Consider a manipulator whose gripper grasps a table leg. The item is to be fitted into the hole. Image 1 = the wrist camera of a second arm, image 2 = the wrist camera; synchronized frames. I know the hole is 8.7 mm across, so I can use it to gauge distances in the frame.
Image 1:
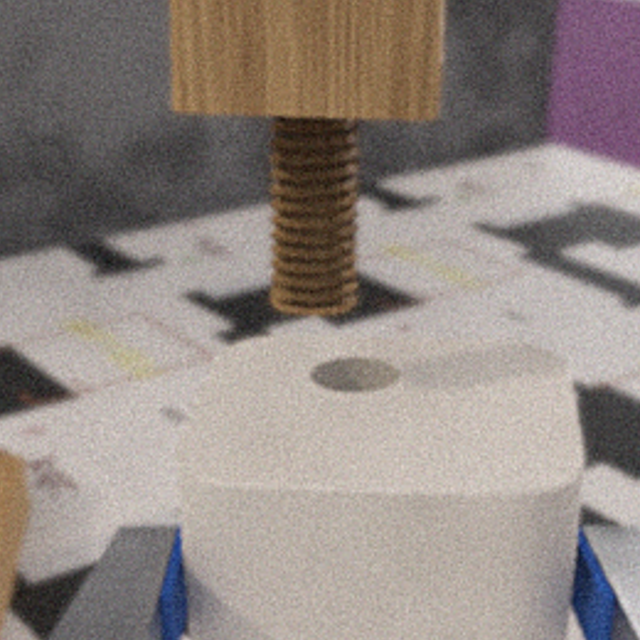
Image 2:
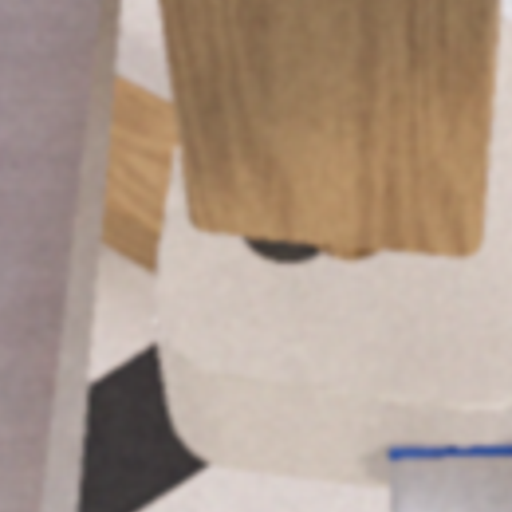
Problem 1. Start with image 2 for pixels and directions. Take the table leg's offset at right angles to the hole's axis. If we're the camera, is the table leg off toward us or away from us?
toward us

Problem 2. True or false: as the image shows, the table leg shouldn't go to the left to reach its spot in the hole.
False

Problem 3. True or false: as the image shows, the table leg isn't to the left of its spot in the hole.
True

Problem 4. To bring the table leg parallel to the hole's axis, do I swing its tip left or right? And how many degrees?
Left, 2°

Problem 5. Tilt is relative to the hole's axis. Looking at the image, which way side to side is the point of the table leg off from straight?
Right

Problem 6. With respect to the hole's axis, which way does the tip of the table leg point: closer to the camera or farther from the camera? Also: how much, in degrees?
Closer, 2°

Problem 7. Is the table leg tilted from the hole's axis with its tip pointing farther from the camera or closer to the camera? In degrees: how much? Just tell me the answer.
Closer, 2°
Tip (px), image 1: (313, 302)
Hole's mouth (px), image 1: (355, 374)
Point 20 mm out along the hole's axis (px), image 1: (354, 164)
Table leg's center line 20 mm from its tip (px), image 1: (315, 66)
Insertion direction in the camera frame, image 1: [0.01, 0.85, 0.53]
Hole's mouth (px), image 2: (288, 215)
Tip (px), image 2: (351, 216)
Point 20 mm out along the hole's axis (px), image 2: (286, 111)
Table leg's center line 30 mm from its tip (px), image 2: (345, 30)
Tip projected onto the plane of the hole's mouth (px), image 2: (349, 260)
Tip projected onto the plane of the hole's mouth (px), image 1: (315, 397)

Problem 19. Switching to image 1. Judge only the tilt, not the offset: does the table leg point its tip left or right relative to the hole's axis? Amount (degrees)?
Left, 1°
